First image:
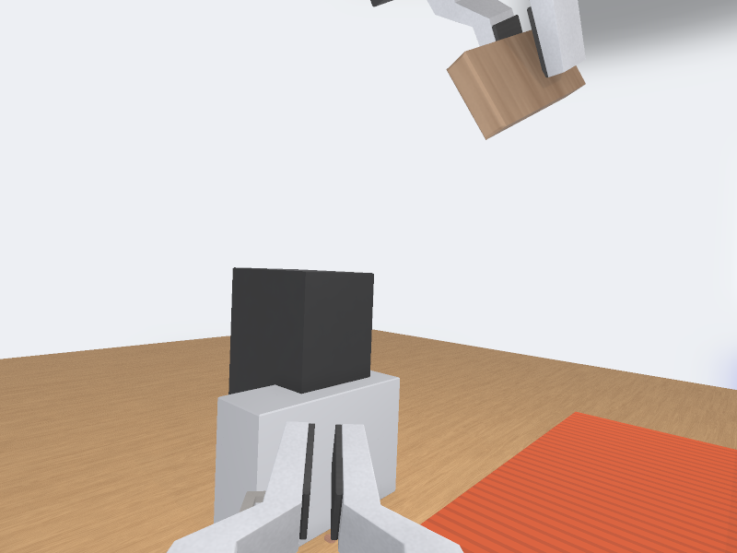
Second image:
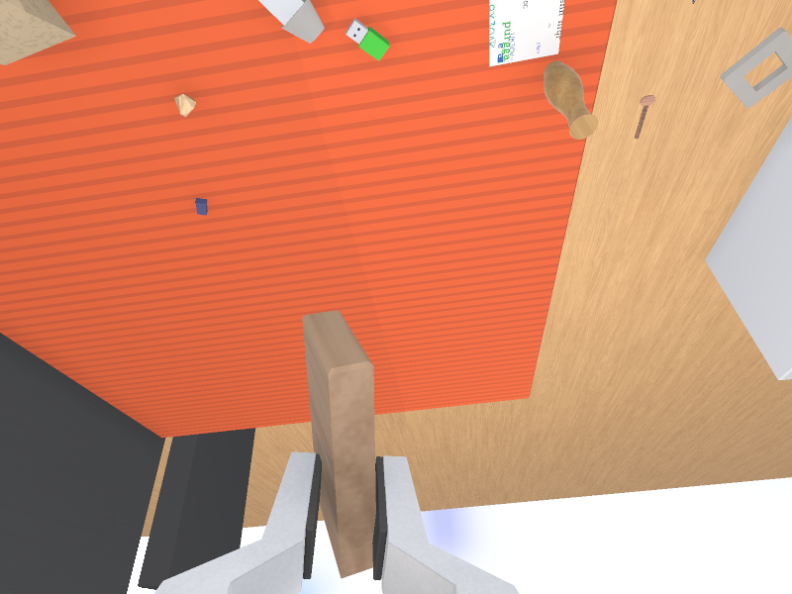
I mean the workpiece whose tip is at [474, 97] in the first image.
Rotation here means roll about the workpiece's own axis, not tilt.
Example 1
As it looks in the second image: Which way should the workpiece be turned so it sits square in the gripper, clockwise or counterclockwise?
clockwise

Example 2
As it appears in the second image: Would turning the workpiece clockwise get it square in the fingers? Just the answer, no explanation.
yes

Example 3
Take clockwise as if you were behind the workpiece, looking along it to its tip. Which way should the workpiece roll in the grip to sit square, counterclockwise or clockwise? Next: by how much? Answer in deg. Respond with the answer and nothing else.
counterclockwise, 17°

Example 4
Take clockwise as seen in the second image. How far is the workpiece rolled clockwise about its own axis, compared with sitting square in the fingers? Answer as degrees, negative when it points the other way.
-17
